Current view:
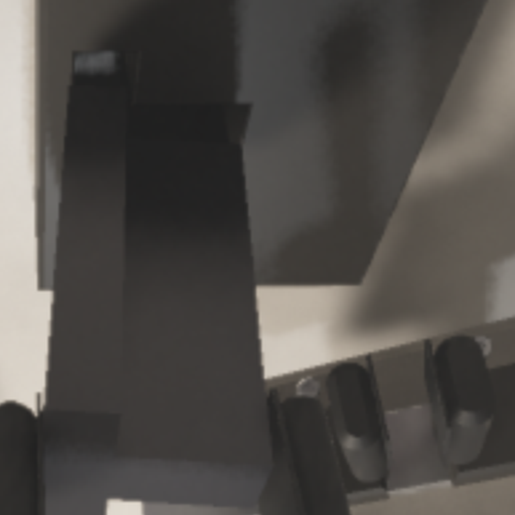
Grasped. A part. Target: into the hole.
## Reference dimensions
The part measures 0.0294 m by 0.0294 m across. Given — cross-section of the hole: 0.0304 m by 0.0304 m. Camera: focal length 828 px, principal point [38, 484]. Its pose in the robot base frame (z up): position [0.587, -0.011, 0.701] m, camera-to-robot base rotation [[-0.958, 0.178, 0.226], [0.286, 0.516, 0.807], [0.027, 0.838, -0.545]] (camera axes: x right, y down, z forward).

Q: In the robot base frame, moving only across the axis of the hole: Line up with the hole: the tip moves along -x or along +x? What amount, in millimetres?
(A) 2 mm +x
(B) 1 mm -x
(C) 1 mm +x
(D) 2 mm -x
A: D
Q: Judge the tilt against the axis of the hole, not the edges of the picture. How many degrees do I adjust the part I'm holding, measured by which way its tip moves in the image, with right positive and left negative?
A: -6°
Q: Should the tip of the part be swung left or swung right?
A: It should be swung left.
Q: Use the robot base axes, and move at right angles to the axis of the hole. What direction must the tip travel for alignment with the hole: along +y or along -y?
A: -y
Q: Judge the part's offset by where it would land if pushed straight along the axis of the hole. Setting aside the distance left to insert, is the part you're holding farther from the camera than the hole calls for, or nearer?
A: Farther
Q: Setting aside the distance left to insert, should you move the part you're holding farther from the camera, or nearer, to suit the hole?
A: Nearer
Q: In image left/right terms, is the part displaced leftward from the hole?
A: Yes
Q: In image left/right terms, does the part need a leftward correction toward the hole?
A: No
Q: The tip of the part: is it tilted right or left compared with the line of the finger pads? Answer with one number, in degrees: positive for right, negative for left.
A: 5
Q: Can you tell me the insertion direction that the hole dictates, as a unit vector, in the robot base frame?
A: [0.00, 0.00, -1.00]
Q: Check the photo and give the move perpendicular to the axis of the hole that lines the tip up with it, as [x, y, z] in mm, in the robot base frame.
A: [-2.0, -1.0, 0.0]
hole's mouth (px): [157, 137]
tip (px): [150, 167]
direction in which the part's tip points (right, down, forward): [0.07, -0.85, 0.52]
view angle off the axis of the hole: 35 deg
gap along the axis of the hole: 6 mm
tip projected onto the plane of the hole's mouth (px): [146, 145]
